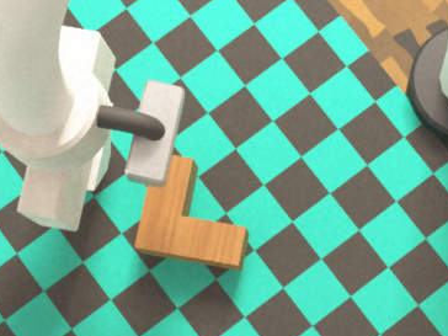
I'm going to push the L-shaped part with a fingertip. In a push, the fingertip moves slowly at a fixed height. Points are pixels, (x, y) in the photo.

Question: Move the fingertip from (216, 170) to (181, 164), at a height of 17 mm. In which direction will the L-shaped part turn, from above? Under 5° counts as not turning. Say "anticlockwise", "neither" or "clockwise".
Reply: anticlockwise
